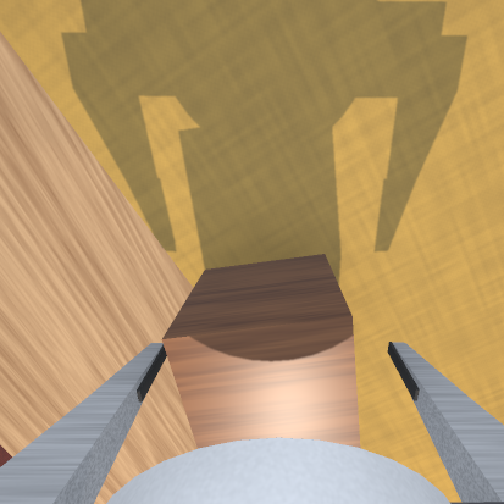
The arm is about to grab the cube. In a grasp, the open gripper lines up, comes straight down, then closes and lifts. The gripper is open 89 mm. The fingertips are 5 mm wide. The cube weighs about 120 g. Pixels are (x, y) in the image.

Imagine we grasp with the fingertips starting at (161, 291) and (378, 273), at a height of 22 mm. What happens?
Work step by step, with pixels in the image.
Way in: clear.
The fingers overlap it by 35 mm from their tips.
Width at the pads: 57 mm
Once gripped, the pads press on it head-on.
Weight: about 120 g
Center of mass: (272, 349), 29 mm horizontally from the middle of where it's gripped
The pads can hold that.
Answer: It's held firmly, and lifts cleanly.
